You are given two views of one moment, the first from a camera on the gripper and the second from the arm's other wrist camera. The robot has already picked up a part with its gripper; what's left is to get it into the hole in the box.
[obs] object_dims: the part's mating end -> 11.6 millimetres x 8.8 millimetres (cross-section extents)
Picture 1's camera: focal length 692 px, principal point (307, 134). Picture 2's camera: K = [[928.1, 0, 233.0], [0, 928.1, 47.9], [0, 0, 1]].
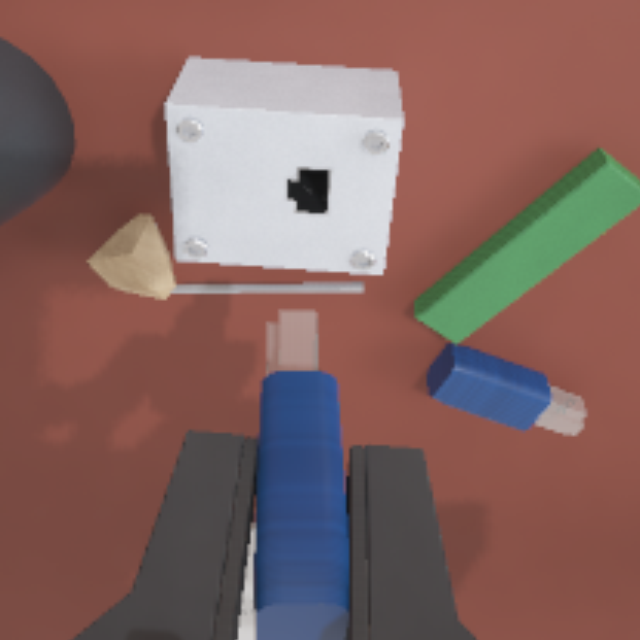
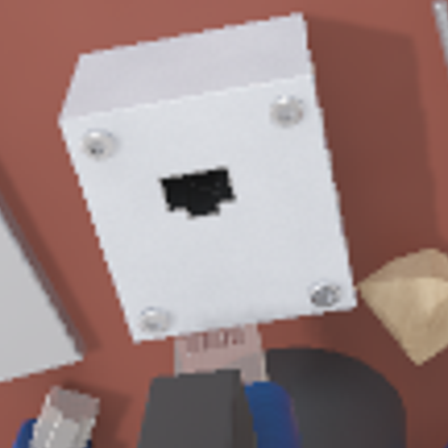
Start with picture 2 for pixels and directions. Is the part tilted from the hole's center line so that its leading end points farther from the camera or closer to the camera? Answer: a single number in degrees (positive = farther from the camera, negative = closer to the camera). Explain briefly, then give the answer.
If it were straight, the part would be seen about 44° from end-on
It's seen about 39° from end-on
Its back end leans 44 - 39 = 5° closer to the camera, so its leading end points farther from the camera
So: 5
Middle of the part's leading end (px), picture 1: (297, 331)
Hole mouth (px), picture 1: (312, 191)
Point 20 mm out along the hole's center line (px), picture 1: (307, 247)
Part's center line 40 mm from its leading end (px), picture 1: (300, 562)
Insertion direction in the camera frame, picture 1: [0.06, -0.50, 0.86]
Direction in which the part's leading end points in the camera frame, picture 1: [-0.02, -0.56, 0.83]
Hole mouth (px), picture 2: (197, 189)
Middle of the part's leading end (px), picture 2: (220, 348)
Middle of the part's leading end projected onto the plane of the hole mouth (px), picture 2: (223, 188)
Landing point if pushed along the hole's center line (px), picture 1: (308, 207)
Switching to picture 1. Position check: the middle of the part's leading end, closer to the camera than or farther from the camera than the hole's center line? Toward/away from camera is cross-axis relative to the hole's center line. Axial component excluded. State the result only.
Farther
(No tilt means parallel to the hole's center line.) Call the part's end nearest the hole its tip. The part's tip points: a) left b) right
a
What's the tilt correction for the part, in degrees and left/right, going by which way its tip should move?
5° right
